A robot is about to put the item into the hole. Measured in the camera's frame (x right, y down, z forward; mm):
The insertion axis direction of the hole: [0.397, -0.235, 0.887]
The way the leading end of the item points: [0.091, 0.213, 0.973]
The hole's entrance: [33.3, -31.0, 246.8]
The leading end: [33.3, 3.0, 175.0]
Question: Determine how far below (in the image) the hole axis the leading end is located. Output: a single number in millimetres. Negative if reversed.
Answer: 14.5
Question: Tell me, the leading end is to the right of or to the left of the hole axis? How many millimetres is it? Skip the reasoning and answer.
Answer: right, 31.0 mm
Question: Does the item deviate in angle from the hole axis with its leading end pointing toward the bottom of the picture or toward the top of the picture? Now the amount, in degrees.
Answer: down, 27.1°
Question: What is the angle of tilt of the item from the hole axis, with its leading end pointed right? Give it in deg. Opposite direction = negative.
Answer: -15.6
